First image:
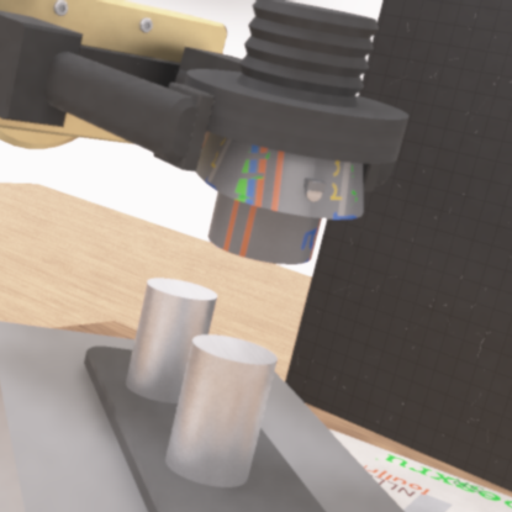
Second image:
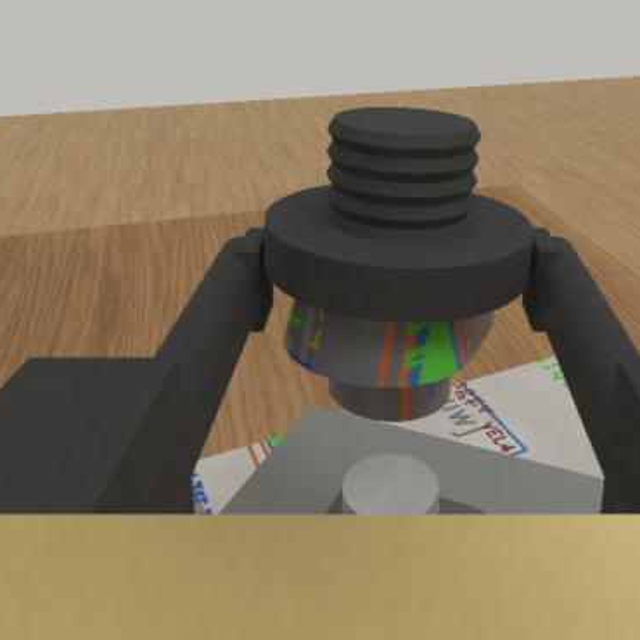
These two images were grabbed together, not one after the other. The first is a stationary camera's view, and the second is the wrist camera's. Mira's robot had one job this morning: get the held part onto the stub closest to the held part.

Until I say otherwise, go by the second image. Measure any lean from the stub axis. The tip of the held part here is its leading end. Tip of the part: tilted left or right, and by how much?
Left by 3°
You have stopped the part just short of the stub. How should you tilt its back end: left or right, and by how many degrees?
Left, 3°
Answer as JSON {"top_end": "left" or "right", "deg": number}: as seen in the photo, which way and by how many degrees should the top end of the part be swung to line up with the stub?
{"top_end": "left", "deg": 3}
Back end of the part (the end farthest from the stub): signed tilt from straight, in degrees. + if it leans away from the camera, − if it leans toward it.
4°
